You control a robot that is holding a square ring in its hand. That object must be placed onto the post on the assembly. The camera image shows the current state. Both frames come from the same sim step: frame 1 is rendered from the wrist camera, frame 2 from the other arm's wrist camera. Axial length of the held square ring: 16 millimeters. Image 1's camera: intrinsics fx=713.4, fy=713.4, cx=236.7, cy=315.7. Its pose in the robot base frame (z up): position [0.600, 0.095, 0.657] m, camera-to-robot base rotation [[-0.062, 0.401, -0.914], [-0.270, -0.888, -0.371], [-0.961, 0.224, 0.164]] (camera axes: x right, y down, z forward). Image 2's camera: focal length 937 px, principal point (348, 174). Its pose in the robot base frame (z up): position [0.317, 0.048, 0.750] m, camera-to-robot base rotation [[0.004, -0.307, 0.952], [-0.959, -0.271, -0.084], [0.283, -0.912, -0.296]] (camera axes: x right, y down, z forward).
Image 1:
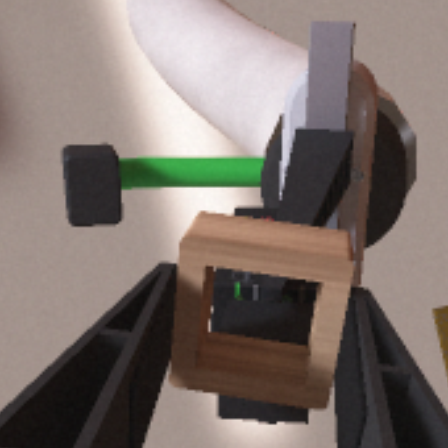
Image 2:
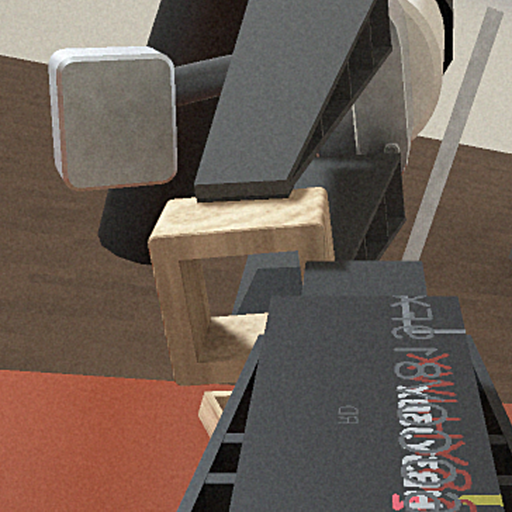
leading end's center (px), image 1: (264, 292)
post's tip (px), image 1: (264, 381)
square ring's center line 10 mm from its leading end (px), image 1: (259, 312)
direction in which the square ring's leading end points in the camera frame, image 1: [0.12, -0.41, 0.90]
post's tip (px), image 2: (363, 313)
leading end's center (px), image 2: (246, 308)
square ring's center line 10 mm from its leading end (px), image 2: (252, 281)
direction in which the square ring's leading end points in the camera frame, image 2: [-0.01, 0.36, -0.93]
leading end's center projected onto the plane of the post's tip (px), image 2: (245, 310)
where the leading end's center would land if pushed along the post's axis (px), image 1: (264, 291)
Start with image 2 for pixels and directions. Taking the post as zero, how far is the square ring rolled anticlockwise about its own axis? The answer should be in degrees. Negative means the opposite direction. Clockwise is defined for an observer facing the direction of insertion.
-5
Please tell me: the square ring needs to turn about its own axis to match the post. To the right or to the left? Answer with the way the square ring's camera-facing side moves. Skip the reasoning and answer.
right
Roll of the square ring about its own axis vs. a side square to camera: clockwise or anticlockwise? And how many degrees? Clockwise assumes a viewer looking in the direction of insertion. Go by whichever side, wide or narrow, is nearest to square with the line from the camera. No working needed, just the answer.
19 degrees clockwise
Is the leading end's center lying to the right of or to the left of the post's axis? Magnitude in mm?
20.6 mm left
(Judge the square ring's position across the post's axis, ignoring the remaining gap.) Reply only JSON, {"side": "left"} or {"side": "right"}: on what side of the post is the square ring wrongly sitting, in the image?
{"side": "left"}
